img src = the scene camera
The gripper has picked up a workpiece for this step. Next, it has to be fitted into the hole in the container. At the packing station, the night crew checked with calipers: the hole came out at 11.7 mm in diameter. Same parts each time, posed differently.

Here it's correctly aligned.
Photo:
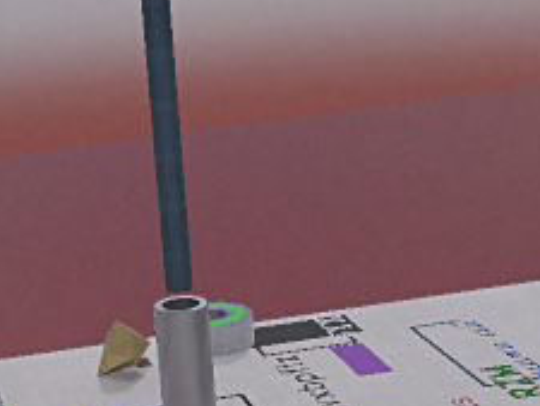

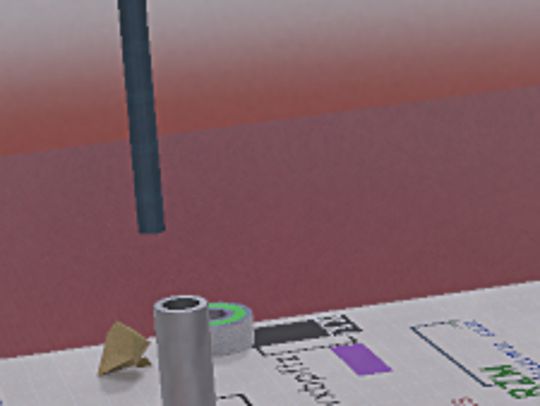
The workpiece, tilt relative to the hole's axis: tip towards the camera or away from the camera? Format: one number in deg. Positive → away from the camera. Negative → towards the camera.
0.0
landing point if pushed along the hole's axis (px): [157, 301]
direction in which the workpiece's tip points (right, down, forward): [0.10, 0.96, 0.24]

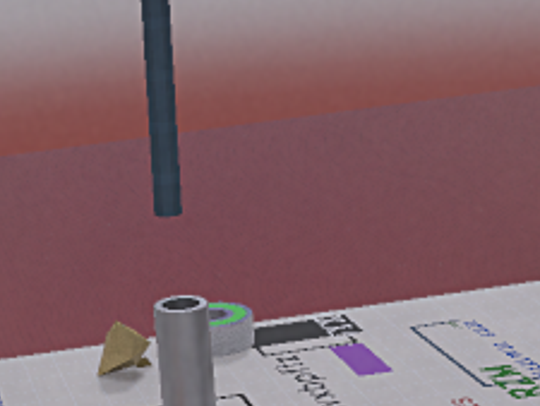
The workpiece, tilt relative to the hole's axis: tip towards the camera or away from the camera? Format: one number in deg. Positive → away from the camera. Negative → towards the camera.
-4.7
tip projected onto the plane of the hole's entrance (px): [176, 306]
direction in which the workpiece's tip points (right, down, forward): [0.08, 0.98, 0.16]
